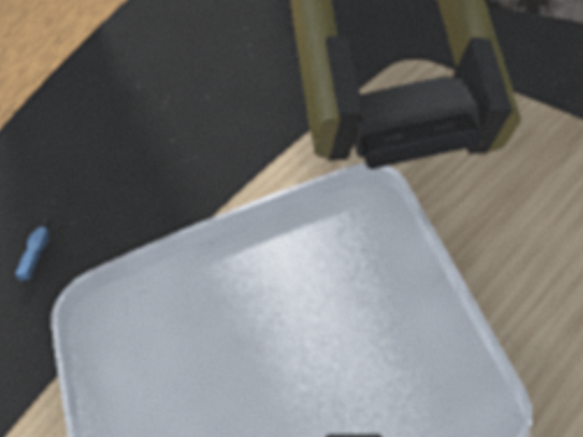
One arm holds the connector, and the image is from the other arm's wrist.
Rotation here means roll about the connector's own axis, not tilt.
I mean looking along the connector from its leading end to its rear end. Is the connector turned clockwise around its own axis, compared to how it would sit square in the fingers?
No

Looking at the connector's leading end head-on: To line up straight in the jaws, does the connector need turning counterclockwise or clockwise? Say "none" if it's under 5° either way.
Clockwise

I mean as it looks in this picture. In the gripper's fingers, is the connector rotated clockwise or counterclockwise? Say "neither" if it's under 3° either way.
Counterclockwise

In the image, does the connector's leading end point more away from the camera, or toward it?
Toward
